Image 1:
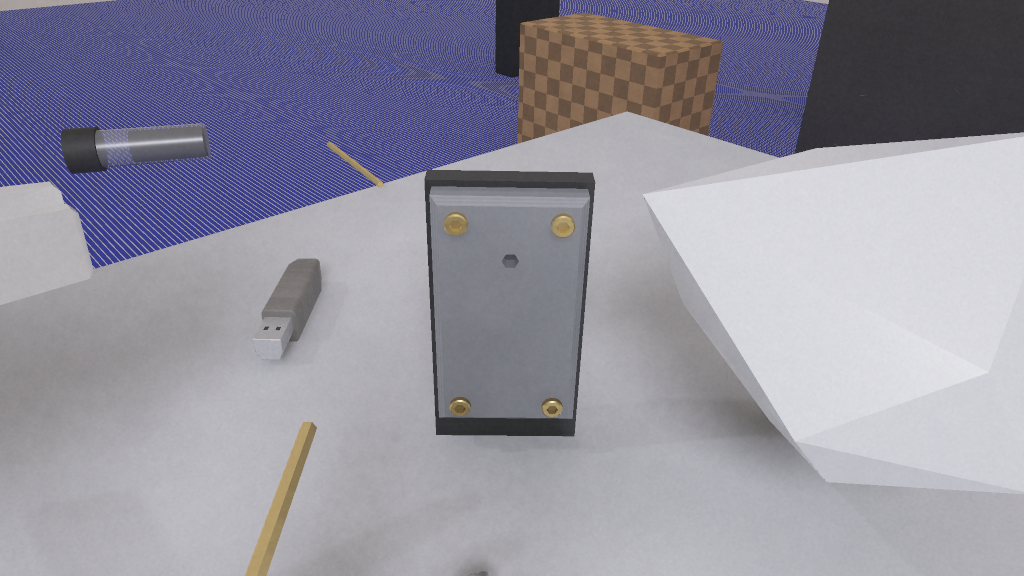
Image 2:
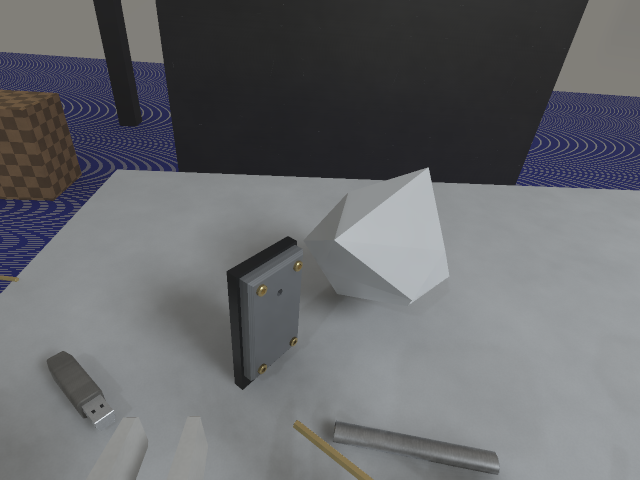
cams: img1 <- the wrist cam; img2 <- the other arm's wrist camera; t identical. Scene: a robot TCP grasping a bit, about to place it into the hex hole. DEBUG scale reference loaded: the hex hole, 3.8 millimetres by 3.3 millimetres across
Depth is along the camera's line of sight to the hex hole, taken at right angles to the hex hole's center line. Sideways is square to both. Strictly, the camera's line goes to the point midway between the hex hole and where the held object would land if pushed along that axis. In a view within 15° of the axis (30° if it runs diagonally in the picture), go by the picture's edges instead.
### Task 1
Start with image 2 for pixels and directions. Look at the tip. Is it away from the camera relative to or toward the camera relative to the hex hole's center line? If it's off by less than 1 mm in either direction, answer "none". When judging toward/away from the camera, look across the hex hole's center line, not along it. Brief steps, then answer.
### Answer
Image 2: tip at (295, 423), hex hole at (279, 292)
Image 1: tip at (308, 427), hex hole at (510, 261)
Let g be the gap along the axis, d the offset away from image 2's camera, and s the offset downward in image 2
s ≈ 35.9 mm
In image 2 it looks 28.0 mm out along the axis: 0.87 g + 0.5 d - 0.06 s = 28.0
In image 1 it looks -35.5 mm across the axis (right is positive): 0.53 d - 0.85 s = -35.5
Solving: g = 40.1 mm, d = -9.4 mm
Final answer: Toward
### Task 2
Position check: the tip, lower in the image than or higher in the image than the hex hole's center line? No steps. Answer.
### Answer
Lower
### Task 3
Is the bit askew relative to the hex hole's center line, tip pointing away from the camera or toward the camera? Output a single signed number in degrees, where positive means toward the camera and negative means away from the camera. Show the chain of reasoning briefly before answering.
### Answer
Tip at (295, 423)
20 mm back along its center line: (343, 461)
If it were straight, that would be at (343, 463)
The difference has a component of 0.3 px toward the camera
At about 0.68 px/mm, that's 0.3 / 0.68 = 0.4 mm
Its rear end leans asin(0.4 / 20) = 1° that way, so its tip points away from the camera
Final answer: -1
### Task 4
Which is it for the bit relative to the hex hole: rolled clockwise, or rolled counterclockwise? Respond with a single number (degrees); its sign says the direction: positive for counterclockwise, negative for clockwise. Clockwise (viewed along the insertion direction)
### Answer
2
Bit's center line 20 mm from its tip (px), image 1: (277, 513)
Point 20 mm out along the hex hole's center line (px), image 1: (510, 311)
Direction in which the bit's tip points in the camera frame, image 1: [-0.02, -0.49, 0.87]
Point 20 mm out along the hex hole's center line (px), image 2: (315, 314)
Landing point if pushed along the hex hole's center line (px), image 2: (217, 359)
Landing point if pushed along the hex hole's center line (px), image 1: (351, 305)
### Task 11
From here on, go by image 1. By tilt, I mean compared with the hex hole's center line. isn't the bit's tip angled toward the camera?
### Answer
no
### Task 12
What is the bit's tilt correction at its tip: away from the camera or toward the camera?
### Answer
The tip needs 2° toward the camera.
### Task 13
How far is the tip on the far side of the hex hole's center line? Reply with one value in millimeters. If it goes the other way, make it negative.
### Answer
18.3
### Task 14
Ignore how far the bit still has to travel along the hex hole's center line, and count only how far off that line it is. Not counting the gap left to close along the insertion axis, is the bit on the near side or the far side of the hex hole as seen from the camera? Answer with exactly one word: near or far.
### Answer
far
